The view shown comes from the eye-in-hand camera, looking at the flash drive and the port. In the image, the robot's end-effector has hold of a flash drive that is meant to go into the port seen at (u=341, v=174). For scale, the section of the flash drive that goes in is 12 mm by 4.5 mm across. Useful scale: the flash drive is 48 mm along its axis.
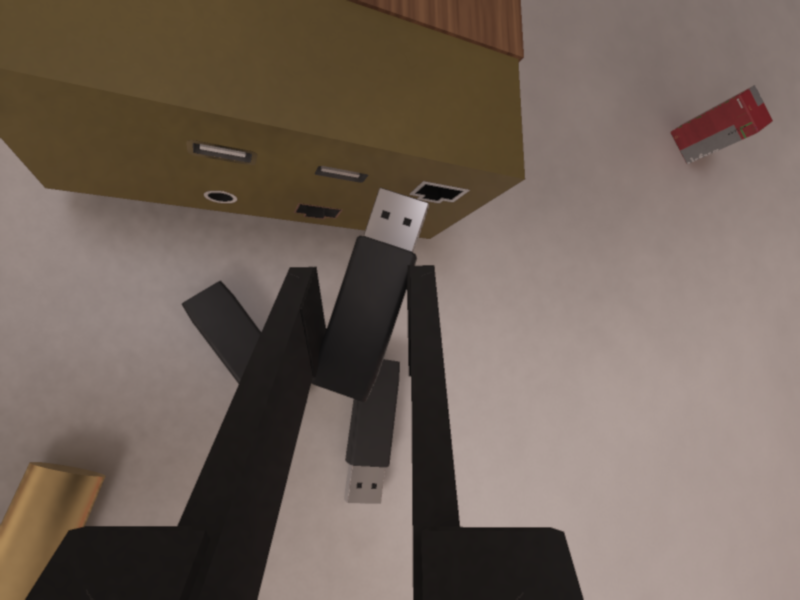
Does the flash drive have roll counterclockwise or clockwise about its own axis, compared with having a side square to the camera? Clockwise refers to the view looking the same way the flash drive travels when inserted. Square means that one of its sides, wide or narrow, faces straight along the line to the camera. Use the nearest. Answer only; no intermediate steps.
counterclockwise

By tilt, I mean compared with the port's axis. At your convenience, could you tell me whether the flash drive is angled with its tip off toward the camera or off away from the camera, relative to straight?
Toward

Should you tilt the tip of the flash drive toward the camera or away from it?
away

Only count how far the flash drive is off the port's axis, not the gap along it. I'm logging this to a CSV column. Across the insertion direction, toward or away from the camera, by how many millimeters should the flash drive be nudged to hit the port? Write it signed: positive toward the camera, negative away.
-7

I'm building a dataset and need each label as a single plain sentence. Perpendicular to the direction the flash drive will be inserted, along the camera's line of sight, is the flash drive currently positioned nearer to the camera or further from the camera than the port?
It is positioned nearer to the camera.

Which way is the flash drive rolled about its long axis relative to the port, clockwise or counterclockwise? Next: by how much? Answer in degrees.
25 degrees counterclockwise

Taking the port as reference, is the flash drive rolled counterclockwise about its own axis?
yes

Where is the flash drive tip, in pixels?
(404, 197)

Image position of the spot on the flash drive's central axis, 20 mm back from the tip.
(377, 277)

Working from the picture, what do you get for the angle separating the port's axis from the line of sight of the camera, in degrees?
64

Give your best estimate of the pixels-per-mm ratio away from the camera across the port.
1.8

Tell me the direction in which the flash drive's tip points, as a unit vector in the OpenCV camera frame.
[0.32, -0.95, -0.02]

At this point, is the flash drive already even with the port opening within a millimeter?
no

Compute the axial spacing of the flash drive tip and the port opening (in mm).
9

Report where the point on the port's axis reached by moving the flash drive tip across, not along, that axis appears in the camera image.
(340, 206)

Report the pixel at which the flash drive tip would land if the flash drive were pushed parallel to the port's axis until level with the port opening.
(404, 163)
